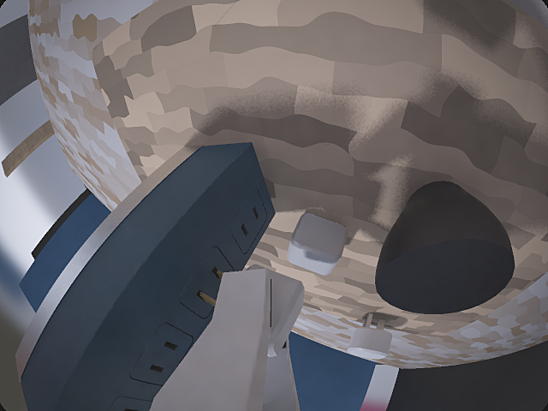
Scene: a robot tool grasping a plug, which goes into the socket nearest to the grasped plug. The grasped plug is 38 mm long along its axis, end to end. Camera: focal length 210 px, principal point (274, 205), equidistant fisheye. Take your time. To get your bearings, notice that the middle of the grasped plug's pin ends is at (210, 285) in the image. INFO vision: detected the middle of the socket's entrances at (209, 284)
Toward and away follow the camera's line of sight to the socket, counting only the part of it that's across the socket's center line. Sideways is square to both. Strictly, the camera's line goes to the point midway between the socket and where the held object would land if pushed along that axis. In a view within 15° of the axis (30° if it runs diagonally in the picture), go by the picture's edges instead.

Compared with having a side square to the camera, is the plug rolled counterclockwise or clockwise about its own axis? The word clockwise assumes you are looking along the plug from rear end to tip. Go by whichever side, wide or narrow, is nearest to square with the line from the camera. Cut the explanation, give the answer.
clockwise
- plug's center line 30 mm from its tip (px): (271, 315)
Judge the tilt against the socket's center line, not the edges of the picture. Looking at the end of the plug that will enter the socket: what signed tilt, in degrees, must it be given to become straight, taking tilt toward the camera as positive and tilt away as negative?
-7°
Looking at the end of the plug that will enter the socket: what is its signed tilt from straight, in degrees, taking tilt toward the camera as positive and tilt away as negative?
7°
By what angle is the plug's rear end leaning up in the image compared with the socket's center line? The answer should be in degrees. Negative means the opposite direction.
-4
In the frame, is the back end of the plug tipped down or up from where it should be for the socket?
down
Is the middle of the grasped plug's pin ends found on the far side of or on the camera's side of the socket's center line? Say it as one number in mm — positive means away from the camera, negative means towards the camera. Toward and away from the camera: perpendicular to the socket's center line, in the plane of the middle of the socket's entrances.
0.0
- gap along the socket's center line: 0.8 mm
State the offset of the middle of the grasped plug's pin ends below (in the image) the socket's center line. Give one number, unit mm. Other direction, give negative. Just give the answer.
0.1
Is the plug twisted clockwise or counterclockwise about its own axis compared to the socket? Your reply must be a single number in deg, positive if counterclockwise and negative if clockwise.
-4
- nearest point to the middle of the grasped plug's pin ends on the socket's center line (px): (210, 284)
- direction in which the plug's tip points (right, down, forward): [-0.89, -0.24, 0.40]
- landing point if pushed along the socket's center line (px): (209, 284)
